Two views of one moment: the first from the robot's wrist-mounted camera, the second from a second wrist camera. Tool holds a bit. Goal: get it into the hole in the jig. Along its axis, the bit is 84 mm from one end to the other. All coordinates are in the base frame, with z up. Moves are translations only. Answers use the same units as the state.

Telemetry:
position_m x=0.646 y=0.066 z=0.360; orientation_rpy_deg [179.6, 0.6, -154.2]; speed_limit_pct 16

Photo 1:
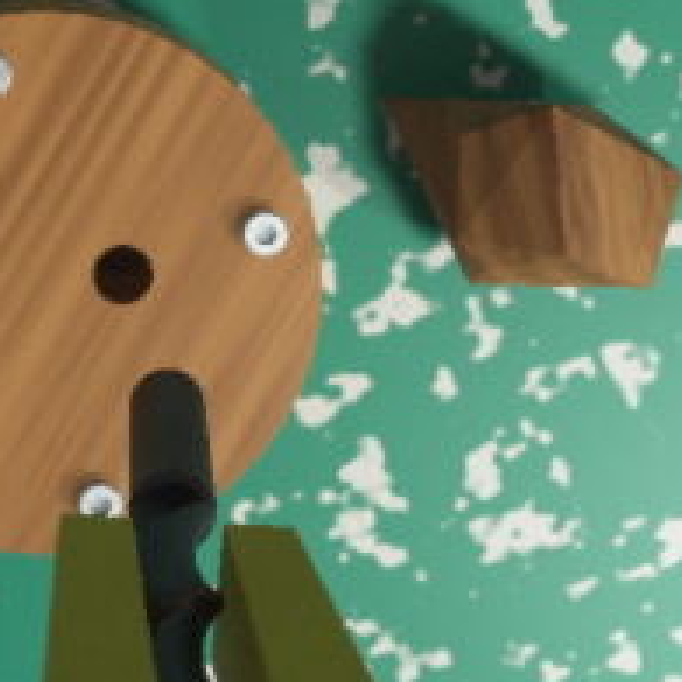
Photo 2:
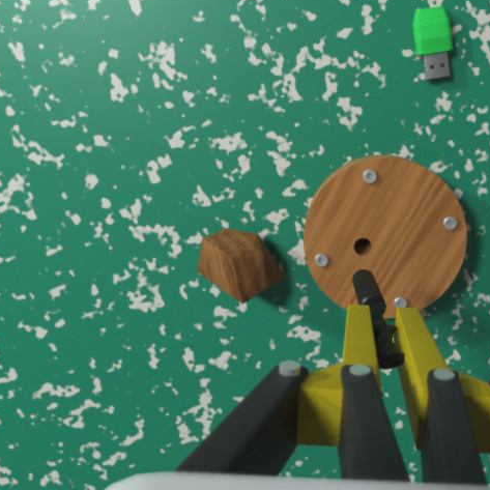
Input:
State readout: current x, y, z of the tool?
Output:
x=0.646 y=0.066 z=0.360

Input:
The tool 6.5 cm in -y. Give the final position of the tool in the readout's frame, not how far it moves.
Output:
x=0.646 y=0.001 z=0.360
